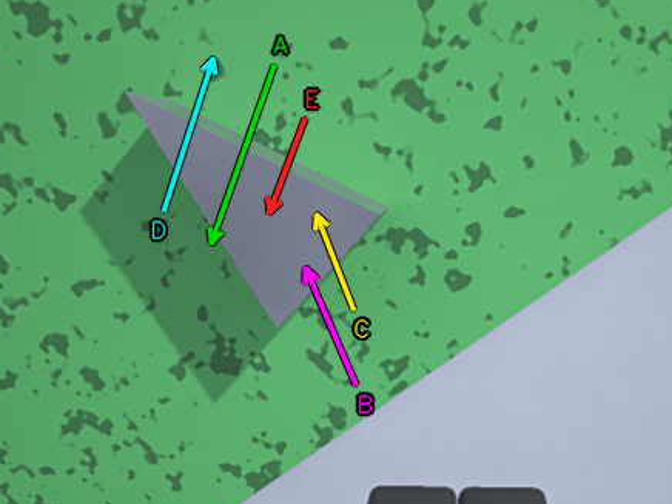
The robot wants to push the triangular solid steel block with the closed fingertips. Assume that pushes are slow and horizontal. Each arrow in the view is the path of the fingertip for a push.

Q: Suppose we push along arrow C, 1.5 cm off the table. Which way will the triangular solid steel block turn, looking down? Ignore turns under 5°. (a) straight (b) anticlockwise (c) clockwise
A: b
